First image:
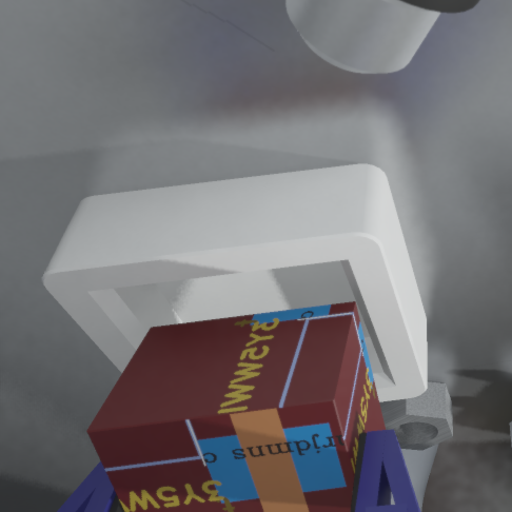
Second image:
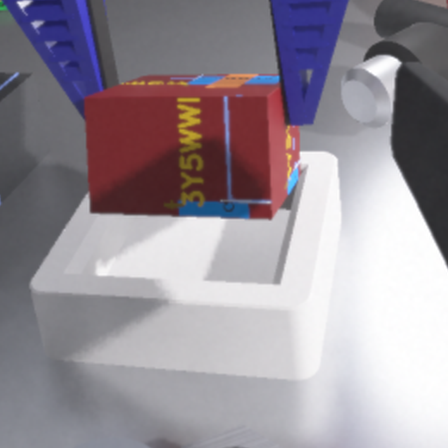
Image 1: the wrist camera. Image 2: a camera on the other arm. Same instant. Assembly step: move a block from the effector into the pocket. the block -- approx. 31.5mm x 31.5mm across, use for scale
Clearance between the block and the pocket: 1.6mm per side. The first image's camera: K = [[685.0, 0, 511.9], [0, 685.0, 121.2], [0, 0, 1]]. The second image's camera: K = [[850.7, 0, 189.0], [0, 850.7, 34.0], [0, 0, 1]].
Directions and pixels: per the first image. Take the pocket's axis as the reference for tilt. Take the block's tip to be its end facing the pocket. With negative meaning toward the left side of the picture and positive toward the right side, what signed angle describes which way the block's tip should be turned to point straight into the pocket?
-7°
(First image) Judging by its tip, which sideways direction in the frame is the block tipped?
Right
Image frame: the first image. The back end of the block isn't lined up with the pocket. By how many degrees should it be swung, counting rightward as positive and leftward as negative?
+7°
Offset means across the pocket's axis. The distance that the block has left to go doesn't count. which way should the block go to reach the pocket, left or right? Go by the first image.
left
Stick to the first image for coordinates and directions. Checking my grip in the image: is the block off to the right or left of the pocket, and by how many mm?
Right, 4.2 mm
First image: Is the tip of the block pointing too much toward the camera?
No
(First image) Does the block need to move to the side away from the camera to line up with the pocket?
No
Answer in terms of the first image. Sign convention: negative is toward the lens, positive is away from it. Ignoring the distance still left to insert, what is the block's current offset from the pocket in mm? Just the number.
1.8
